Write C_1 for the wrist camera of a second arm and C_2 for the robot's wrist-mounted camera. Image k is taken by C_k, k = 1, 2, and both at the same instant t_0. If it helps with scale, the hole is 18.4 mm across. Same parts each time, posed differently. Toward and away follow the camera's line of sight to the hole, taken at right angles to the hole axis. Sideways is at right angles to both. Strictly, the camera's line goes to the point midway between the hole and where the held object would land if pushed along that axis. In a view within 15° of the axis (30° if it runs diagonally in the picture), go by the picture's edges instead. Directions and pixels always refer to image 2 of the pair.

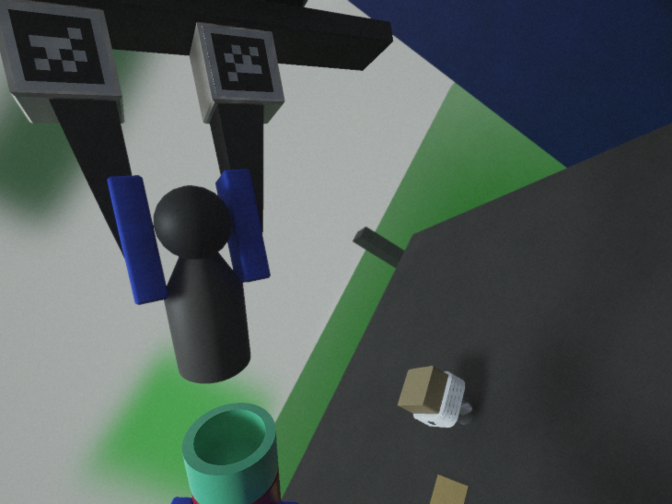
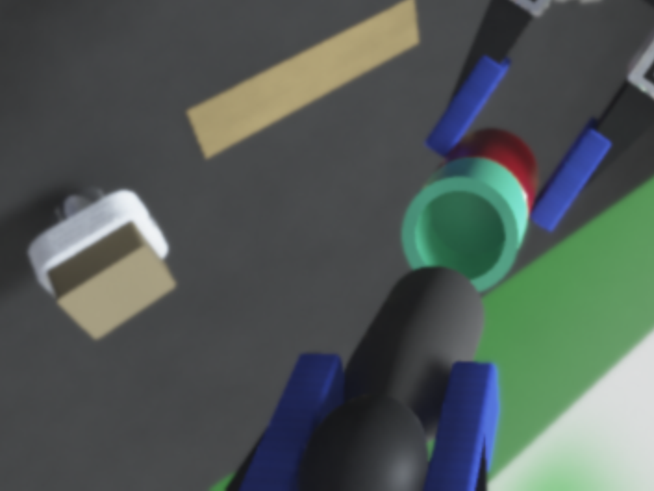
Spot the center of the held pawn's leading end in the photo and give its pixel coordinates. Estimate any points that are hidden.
x=435, y=314
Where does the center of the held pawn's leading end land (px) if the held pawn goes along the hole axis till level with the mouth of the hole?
x=460, y=261

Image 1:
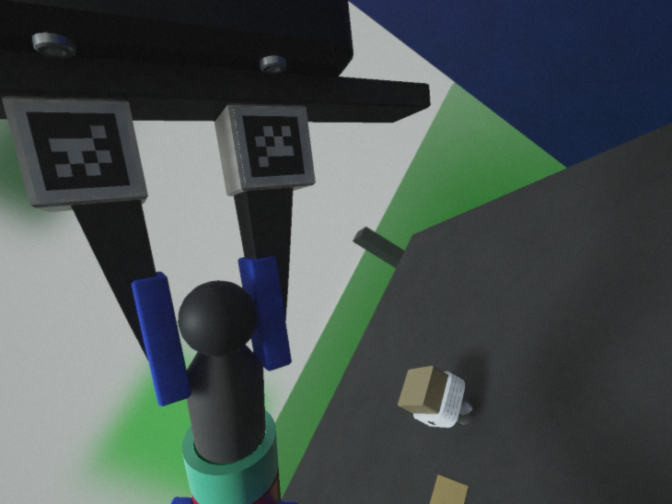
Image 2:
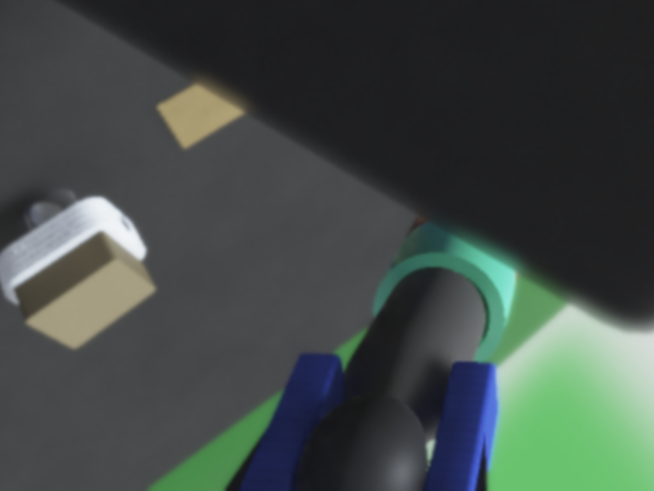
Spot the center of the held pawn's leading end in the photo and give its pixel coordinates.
x=435, y=315
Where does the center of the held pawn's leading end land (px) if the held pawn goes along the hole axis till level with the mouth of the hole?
x=439, y=304

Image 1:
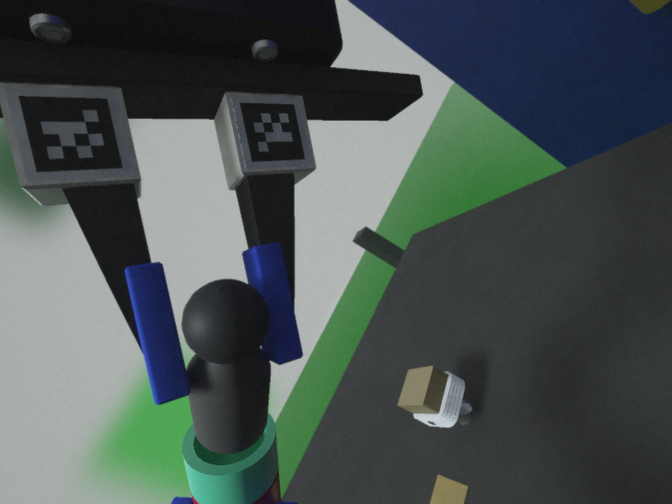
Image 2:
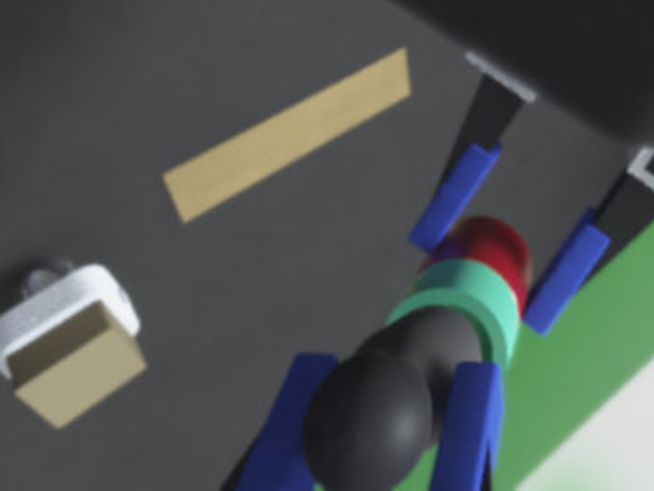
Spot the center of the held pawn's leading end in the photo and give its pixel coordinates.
x=431, y=360
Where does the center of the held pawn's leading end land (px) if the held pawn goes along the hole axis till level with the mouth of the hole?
x=442, y=335

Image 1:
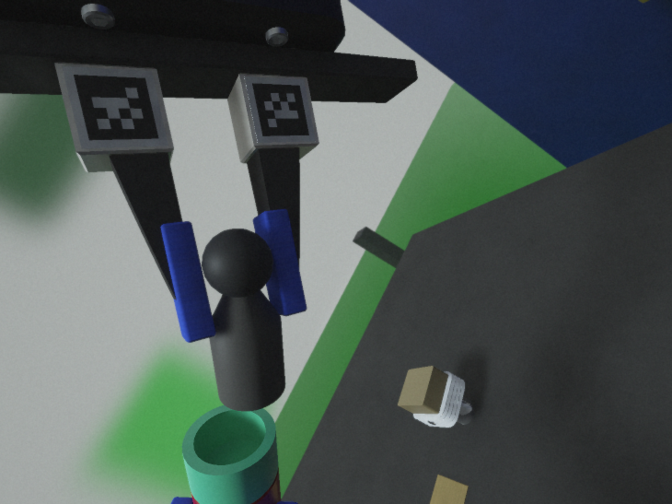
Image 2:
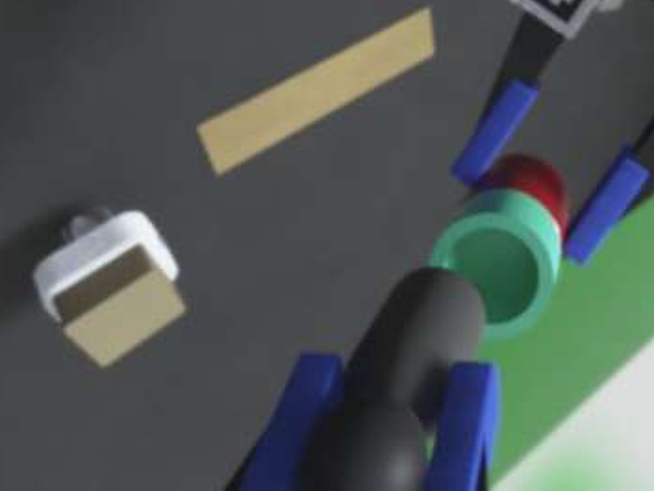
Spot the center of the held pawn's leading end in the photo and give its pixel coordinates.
x=435, y=315
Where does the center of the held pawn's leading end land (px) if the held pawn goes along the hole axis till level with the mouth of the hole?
x=450, y=285

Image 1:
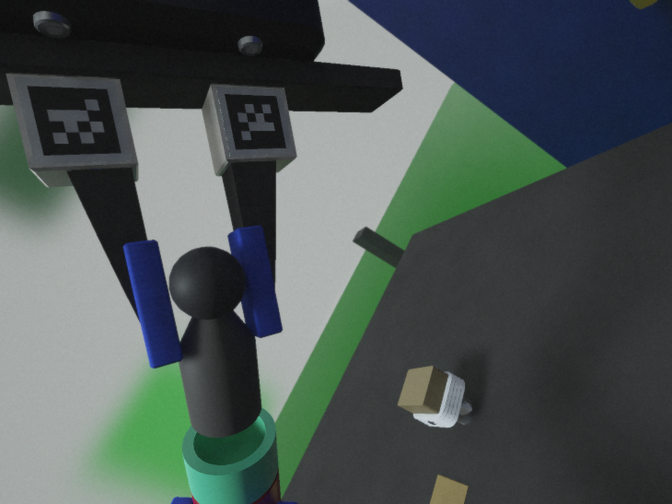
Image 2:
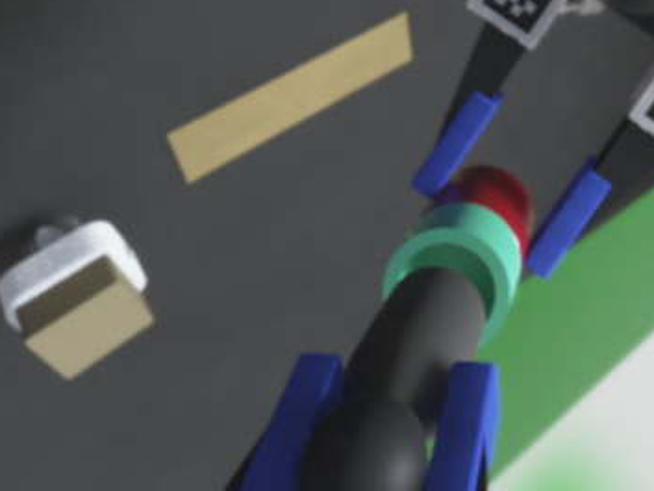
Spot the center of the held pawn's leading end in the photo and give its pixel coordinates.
x=435, y=315
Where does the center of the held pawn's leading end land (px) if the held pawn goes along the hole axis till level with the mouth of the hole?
x=446, y=292

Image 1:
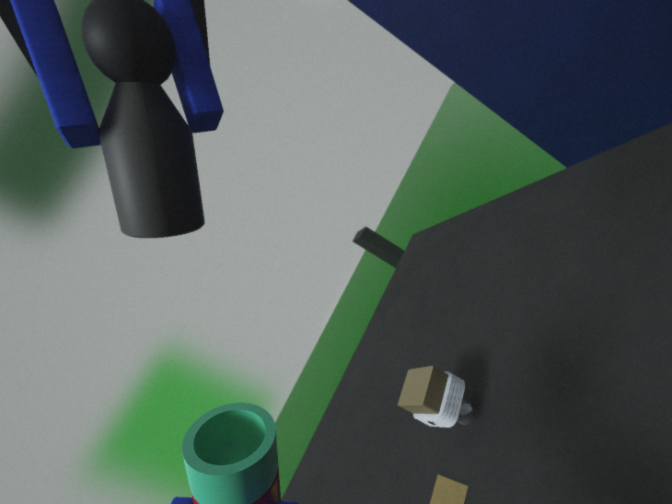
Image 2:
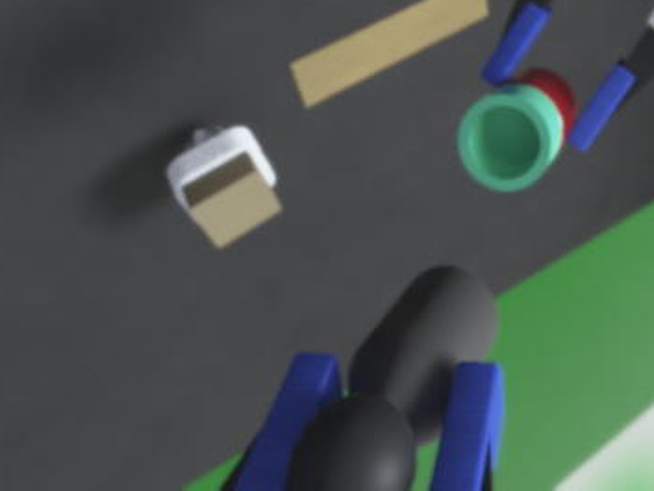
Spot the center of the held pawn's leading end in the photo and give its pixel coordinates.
x=450, y=314
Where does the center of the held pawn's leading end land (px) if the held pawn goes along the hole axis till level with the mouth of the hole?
x=524, y=201
